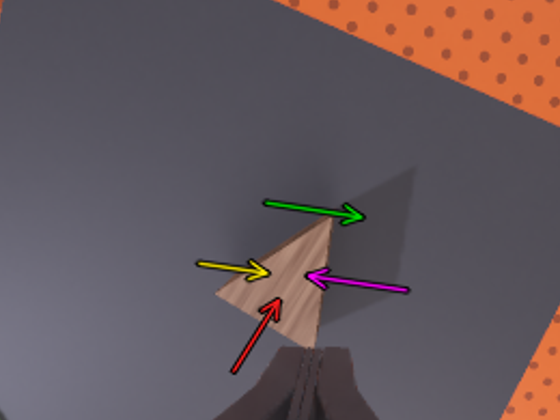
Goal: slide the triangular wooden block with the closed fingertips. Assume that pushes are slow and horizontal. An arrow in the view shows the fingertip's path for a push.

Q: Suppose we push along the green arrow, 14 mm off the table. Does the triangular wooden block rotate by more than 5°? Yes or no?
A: Yes
